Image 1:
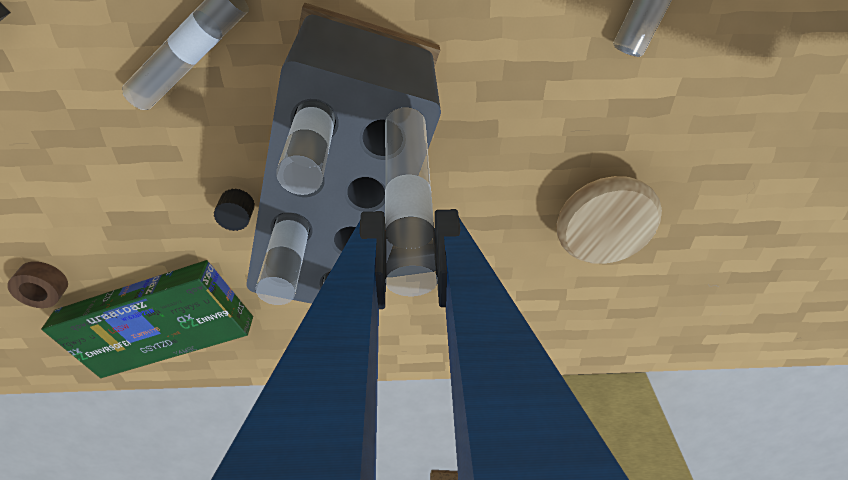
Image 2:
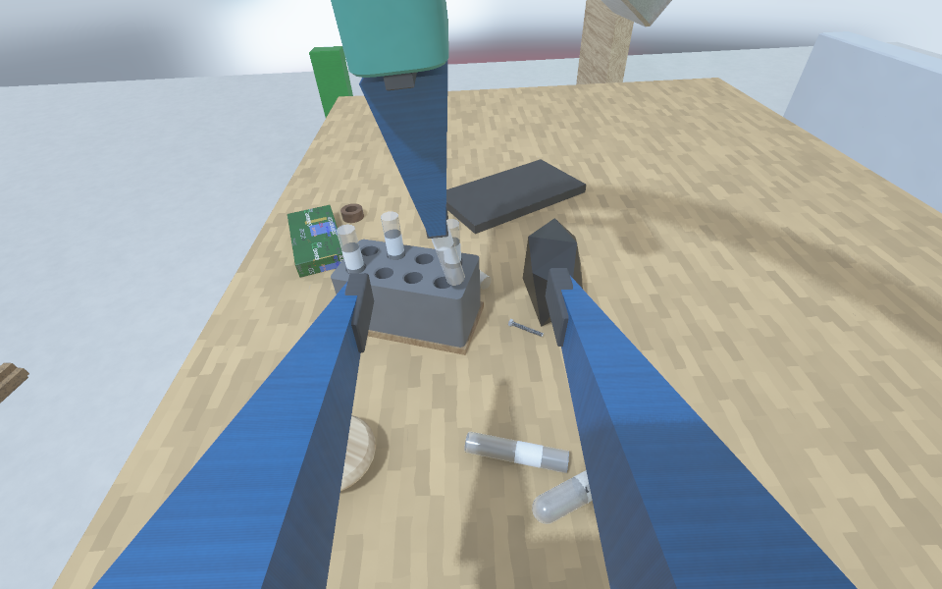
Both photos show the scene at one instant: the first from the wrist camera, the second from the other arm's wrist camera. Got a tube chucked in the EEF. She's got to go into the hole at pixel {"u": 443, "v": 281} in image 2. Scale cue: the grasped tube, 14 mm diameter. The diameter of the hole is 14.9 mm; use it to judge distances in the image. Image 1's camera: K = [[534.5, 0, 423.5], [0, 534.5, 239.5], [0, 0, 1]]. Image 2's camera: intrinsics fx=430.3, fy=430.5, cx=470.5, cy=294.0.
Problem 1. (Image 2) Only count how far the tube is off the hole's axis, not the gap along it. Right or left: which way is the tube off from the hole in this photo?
It's off to the right.
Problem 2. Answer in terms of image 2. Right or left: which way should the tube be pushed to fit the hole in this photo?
It should be pushed to the left.
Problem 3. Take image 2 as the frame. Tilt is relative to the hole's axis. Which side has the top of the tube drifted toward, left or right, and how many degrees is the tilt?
Left, 12°
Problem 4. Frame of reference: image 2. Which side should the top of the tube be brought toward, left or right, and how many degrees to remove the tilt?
Right, 12°
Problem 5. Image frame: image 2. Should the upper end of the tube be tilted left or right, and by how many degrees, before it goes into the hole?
Right, 12 degrees
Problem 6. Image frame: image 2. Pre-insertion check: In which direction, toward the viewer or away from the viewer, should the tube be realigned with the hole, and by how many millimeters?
Away from the viewer, 9.1 mm
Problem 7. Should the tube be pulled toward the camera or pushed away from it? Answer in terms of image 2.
pushed
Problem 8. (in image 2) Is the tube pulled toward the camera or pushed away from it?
pulled
